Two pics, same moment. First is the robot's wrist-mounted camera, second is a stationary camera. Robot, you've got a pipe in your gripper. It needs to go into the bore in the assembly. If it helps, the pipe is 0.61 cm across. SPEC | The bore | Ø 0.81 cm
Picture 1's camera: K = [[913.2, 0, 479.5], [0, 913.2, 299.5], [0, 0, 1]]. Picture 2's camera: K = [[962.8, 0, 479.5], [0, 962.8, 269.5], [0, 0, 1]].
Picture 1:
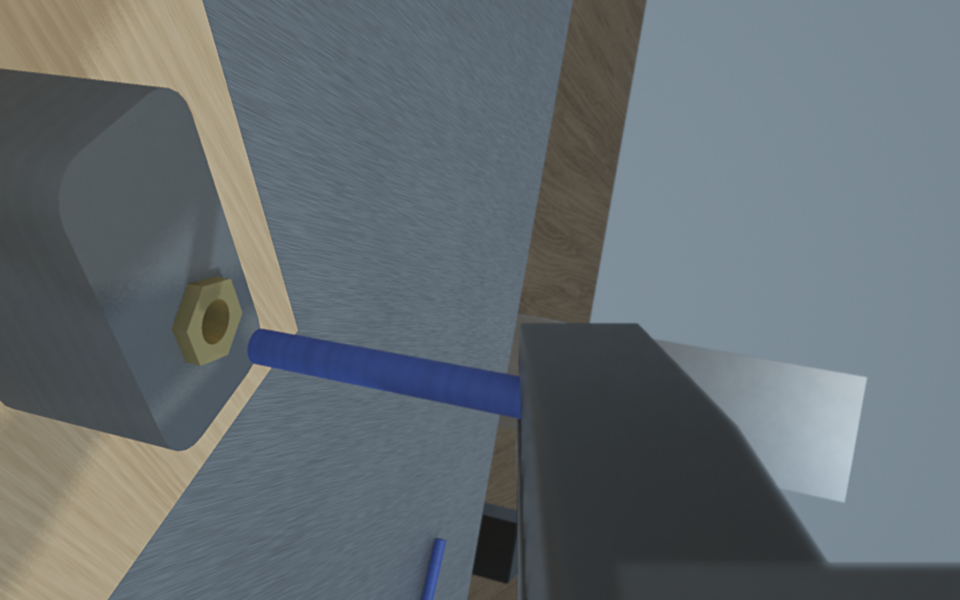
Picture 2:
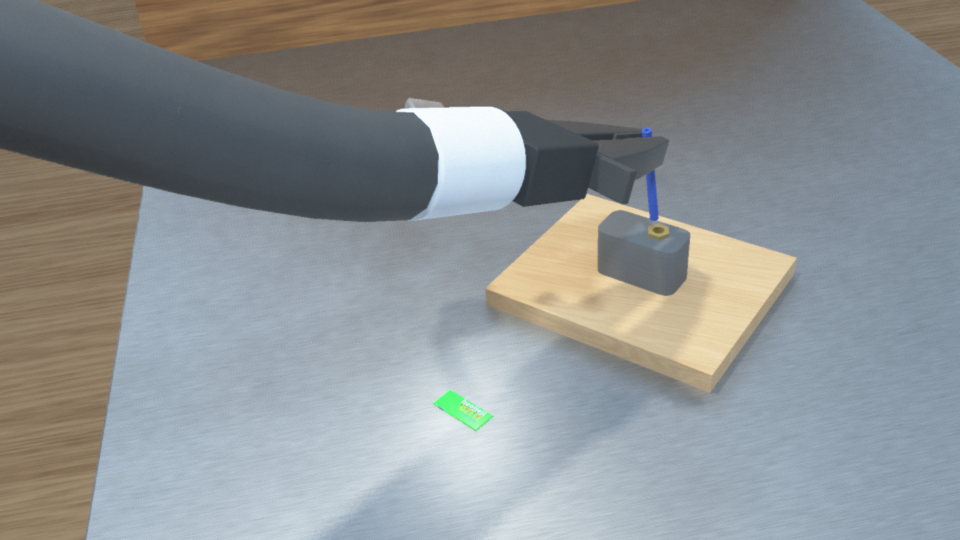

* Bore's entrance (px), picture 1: (215, 321)
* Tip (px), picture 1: (259, 346)
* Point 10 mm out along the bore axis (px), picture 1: (265, 332)
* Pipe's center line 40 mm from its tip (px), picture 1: (477, 389)
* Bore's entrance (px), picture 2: (658, 230)
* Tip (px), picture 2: (654, 218)
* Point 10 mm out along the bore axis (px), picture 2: (659, 218)
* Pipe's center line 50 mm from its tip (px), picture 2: (648, 154)
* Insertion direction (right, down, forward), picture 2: [0.06, 0.80, 0.60]
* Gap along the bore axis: 11.9 mm
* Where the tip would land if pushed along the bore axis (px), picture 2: (653, 232)
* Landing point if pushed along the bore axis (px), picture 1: (198, 333)
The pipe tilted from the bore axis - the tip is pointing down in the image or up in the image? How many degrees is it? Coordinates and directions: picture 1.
Down, 0.7°
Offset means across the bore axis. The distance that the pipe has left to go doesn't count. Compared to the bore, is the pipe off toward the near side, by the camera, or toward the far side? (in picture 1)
Toward the near side, 4.2 mm.
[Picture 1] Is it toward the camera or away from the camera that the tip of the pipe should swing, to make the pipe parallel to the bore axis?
Toward
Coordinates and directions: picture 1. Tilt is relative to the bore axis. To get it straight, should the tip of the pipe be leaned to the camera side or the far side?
Lean it 6.7° to the camera side.
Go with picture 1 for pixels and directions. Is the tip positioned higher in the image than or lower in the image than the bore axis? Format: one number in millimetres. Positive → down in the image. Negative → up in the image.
+2.6
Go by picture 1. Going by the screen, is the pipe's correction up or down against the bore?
The correction is up on the screen.
